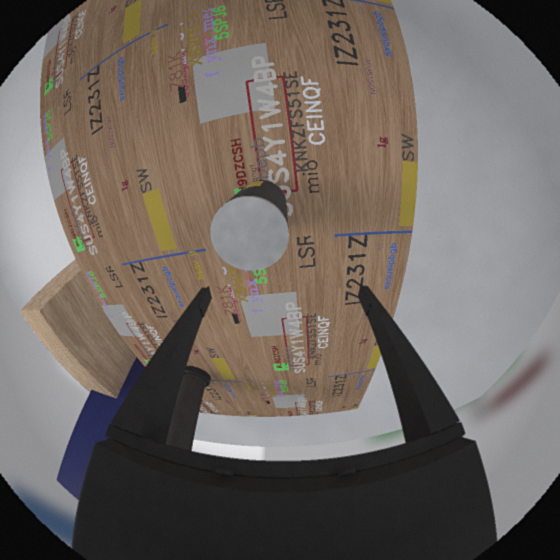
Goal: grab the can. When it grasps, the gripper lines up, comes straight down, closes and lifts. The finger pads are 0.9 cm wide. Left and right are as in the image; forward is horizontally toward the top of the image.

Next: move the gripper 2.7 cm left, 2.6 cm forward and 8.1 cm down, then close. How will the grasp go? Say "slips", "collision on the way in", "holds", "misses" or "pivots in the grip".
holds

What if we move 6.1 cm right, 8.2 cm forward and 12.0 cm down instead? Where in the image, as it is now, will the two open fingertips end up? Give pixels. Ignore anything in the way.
(298, 152) and (384, 160)

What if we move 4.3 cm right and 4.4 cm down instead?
(279, 259) and (389, 259)

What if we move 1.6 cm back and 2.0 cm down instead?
(222, 293) and (346, 291)
